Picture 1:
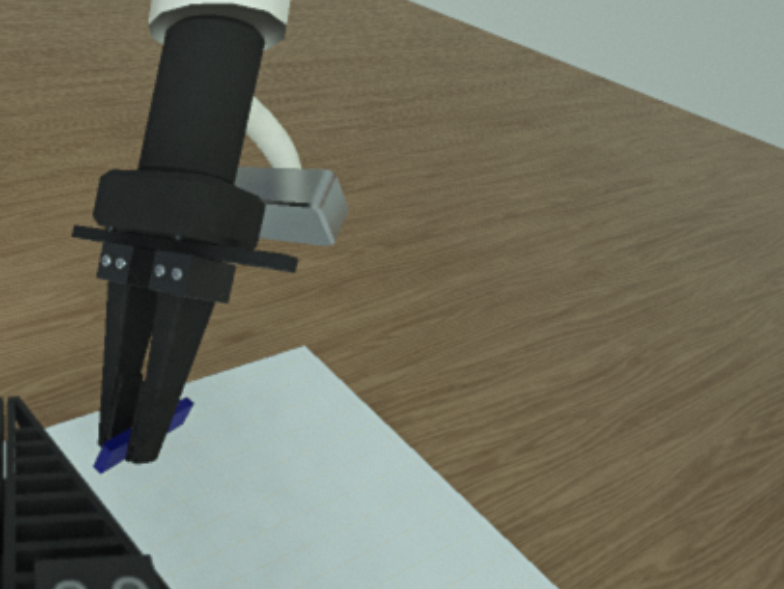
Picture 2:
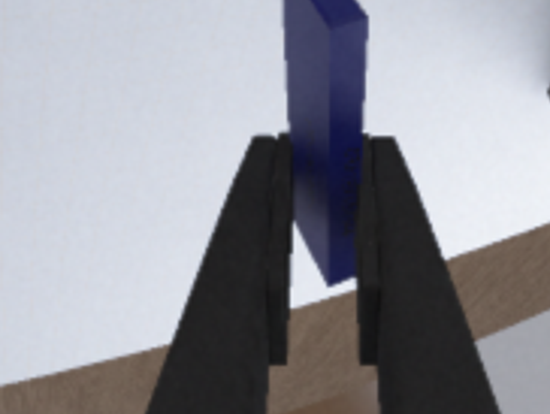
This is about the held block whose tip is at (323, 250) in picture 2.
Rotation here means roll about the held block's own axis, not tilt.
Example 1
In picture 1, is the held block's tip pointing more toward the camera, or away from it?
Toward

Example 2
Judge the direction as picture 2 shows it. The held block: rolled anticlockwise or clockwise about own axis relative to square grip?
Anticlockwise

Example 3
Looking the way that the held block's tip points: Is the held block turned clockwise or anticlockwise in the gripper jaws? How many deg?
Anticlockwise, 24 degrees
